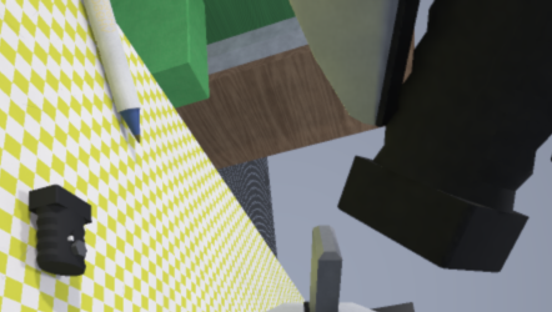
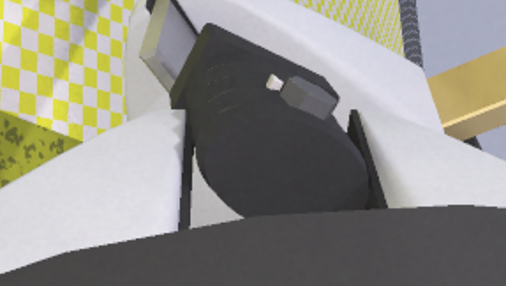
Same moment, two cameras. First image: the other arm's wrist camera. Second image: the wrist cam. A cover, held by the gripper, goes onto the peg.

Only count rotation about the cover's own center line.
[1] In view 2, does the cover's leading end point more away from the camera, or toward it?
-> away
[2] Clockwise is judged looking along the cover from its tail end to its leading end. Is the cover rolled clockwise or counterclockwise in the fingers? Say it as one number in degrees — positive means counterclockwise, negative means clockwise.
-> -26
